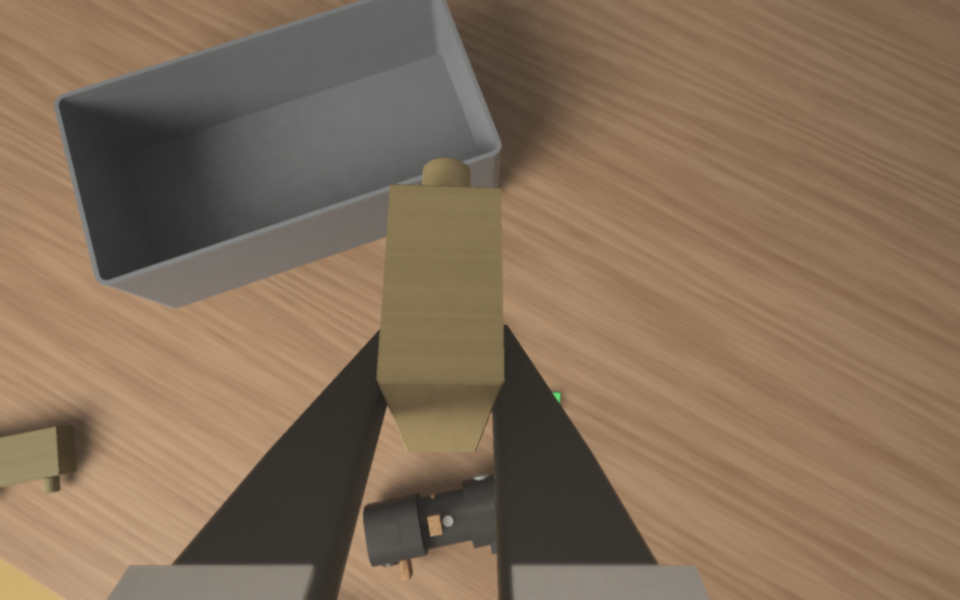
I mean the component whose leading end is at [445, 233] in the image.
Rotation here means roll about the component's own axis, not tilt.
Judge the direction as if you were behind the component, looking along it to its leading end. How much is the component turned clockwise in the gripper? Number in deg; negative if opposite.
+3.5
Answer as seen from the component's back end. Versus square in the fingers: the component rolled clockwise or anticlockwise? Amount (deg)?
clockwise, 3.5 deg
